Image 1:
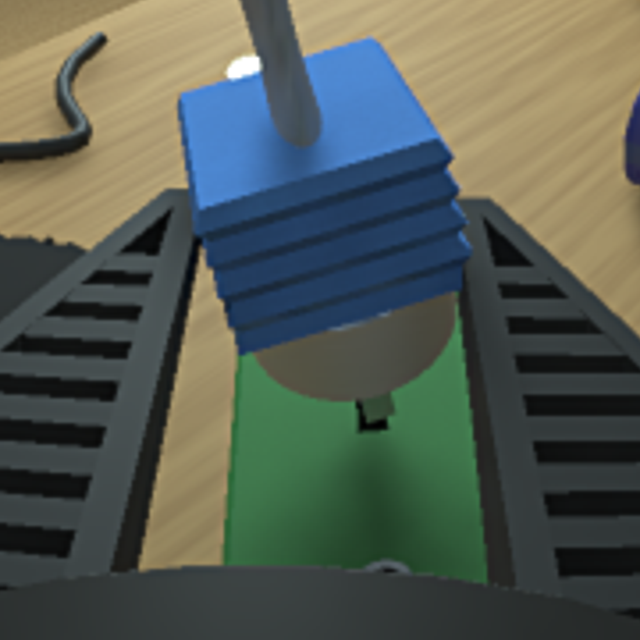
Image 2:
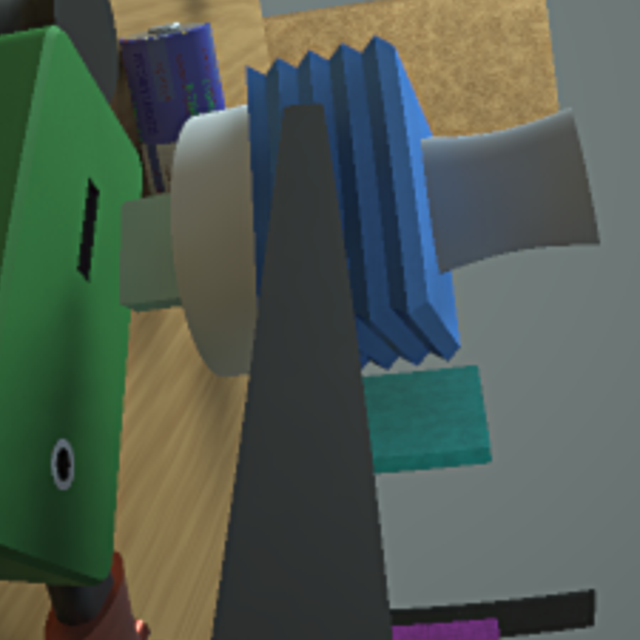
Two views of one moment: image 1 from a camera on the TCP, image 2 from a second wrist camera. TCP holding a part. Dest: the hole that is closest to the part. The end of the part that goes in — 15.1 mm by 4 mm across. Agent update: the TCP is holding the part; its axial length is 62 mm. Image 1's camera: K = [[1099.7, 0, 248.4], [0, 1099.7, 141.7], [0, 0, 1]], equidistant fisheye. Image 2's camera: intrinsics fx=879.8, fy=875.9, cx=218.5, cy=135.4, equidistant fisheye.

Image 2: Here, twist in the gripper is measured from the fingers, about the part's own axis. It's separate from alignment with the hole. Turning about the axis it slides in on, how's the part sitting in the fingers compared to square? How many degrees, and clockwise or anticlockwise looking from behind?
12 degrees anticlockwise

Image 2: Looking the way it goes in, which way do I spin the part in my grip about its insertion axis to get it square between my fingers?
Clockwise

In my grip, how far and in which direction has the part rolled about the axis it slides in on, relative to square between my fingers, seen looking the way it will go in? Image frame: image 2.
12° counterclockwise

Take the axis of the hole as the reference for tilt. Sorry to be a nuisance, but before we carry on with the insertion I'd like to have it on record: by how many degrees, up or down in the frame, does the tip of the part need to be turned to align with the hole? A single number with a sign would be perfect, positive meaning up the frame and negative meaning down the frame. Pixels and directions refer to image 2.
+4°

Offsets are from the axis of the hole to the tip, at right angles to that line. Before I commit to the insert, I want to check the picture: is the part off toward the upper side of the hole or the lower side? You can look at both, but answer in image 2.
It's off toward the lower side in the picture.

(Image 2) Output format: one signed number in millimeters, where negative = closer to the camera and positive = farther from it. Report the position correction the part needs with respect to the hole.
2.5

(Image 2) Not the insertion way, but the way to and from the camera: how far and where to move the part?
2.5 mm farther from the camera

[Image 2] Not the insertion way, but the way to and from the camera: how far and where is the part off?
2.5 mm too close to the camera

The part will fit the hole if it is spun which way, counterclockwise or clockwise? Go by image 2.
clockwise

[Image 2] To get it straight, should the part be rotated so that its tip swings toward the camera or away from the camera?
Toward the camera
